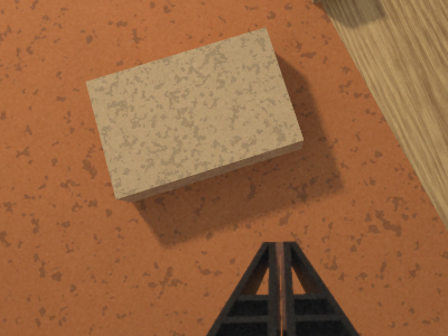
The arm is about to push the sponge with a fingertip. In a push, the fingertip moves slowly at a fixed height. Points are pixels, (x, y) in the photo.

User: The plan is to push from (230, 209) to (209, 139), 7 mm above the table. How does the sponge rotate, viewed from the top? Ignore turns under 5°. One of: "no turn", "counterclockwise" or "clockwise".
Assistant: no turn
